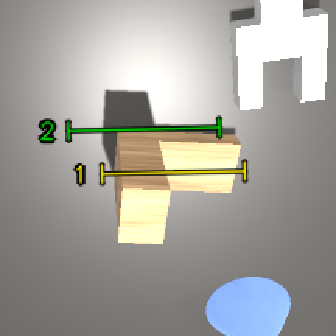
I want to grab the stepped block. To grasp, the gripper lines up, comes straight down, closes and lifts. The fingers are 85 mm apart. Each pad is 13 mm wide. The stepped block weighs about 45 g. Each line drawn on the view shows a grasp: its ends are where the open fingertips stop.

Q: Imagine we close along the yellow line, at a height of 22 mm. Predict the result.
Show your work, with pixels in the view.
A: Open fingertips: [102, 173] and [244, 171]
Way in: clear.
The fingers overlap it by 41 mm from their tips.
Width at the pads: 24 mm
Once gripped, the pads press on it head-on.
Weight: about 45 g
Center of mass: [155, 176], 11 mm horizontally from the middle of where it's gripped
The pads can hold that.
Answer: It's held firmly, and lifts cleanly.
